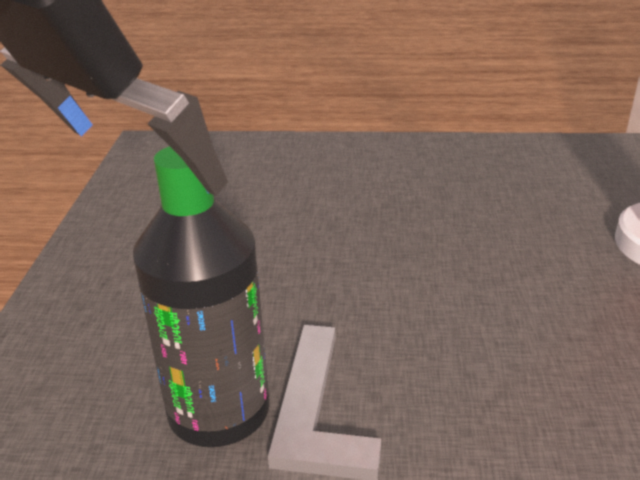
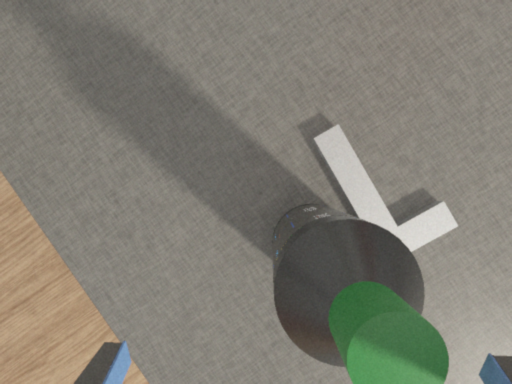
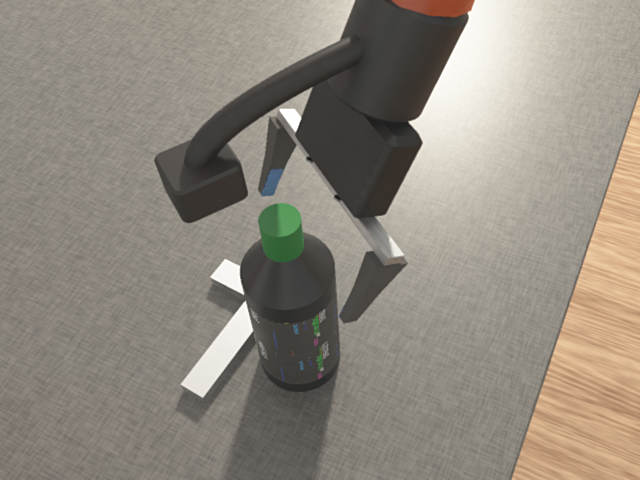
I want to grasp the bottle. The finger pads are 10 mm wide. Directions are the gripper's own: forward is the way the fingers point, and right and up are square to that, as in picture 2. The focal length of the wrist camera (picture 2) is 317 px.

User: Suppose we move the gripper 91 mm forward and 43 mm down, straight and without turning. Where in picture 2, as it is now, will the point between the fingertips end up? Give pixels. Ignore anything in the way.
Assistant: (285, 270)

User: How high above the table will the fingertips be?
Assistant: 79 mm

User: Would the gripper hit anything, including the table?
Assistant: Yes.
